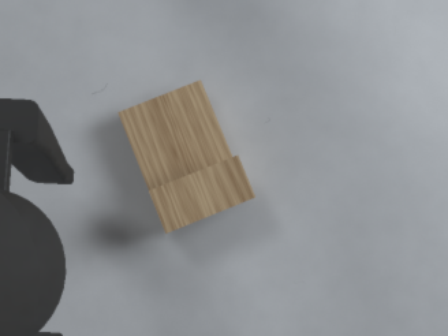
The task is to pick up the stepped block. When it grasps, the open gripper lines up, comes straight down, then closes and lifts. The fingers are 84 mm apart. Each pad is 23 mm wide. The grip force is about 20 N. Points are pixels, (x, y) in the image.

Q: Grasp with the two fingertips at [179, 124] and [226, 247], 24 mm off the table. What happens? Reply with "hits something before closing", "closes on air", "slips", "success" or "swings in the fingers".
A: success
